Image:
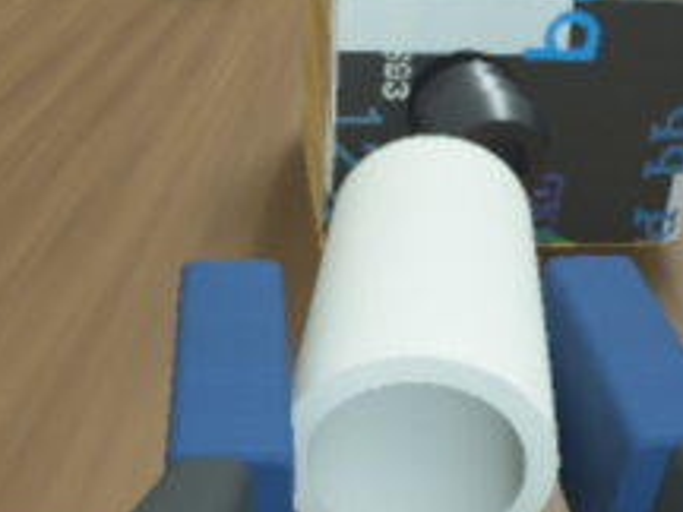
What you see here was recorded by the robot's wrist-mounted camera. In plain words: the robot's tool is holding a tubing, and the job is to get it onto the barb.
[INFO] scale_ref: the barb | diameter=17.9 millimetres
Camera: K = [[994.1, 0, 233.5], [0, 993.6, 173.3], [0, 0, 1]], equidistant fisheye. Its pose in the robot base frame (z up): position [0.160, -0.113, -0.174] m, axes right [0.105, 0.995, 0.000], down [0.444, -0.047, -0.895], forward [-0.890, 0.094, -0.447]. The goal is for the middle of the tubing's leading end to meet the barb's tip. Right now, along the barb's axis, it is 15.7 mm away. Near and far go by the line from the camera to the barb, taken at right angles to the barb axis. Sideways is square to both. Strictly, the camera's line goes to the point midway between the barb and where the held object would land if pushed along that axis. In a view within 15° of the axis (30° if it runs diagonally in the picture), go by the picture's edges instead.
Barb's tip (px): (496,166)
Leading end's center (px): (431,227)
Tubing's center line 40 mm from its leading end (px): (417,456)
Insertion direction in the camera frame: [0.00, -0.45, 0.89]
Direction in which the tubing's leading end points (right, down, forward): [0.20, -0.43, 0.88]
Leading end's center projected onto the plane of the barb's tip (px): (410,167)
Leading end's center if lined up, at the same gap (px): (527,225)
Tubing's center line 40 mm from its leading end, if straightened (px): (509,460)
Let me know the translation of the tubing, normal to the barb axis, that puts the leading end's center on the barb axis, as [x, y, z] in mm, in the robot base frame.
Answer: [1.2, 11.6, 0.2]
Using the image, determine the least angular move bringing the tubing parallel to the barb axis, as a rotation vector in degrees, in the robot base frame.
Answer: [0, 0, 11]
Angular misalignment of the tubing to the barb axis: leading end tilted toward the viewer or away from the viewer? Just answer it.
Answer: Away
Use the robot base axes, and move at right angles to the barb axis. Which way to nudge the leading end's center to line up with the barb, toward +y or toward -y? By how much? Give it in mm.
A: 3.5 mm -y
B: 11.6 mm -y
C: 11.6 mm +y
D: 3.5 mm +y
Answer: C
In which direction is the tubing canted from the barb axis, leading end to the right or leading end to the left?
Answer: Right
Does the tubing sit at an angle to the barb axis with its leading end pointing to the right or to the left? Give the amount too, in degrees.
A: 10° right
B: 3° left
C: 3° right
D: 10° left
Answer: A
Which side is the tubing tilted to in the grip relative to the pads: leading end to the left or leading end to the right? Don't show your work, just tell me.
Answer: Right
